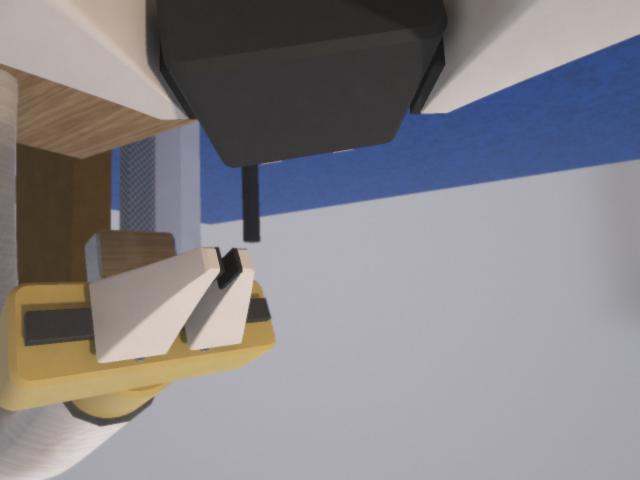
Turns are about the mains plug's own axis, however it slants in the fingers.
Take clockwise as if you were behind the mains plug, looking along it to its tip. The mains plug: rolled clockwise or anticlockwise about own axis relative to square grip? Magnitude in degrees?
Anticlockwise, 8°

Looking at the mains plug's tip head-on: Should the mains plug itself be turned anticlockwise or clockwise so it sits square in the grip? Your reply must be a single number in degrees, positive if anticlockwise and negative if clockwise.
8

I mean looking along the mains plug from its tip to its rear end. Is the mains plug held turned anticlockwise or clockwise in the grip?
Clockwise

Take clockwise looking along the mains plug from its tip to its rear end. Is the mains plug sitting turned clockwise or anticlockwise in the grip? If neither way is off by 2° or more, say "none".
Clockwise
